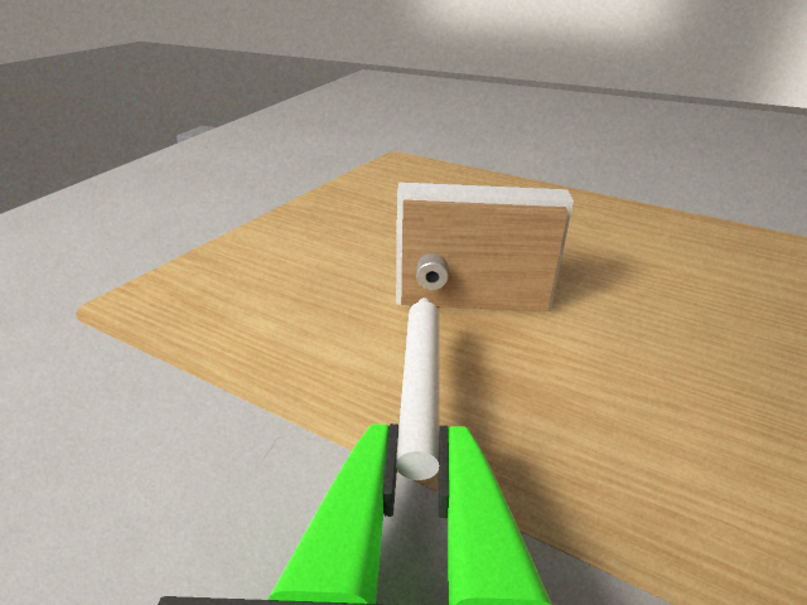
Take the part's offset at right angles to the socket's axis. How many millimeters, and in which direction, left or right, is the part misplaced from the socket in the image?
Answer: 2.6 mm, left
